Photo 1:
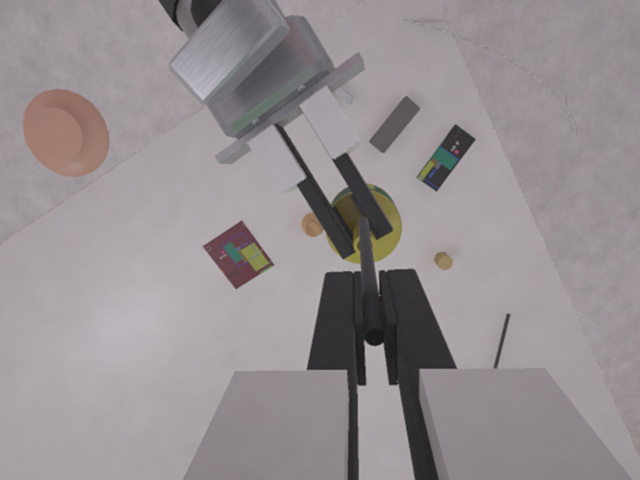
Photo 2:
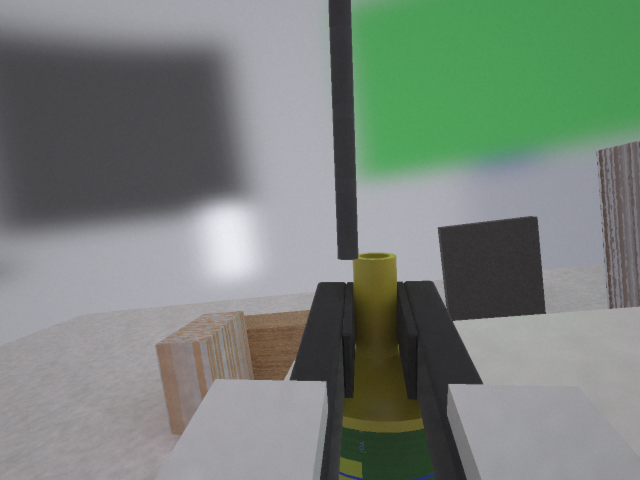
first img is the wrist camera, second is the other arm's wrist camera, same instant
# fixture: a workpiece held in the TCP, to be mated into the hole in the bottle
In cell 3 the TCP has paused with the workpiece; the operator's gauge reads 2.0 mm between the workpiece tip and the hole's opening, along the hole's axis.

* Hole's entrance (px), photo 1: [364, 245]
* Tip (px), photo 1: [363, 221]
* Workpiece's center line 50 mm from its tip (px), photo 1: [365, 248]
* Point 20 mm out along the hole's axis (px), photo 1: [365, 257]
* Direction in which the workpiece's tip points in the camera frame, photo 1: [0.09, -0.31, 0.95]
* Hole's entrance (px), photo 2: [374, 255]
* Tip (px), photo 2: [348, 258]
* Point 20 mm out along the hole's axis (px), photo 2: [372, 191]
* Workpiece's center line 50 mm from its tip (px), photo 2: [341, 69]
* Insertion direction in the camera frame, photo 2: [0.04, 0.99, 0.12]
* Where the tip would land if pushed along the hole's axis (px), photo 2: [348, 265]
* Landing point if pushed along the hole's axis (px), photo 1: [363, 220]

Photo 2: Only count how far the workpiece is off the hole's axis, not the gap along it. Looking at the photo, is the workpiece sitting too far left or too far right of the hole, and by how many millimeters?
Too far left, 7.7 mm

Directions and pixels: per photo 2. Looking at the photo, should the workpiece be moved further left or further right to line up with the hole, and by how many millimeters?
Further right, 7.7 mm

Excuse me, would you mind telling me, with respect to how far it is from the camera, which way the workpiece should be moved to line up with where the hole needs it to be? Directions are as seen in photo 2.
Farther from the camera

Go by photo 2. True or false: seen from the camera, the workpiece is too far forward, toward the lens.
True
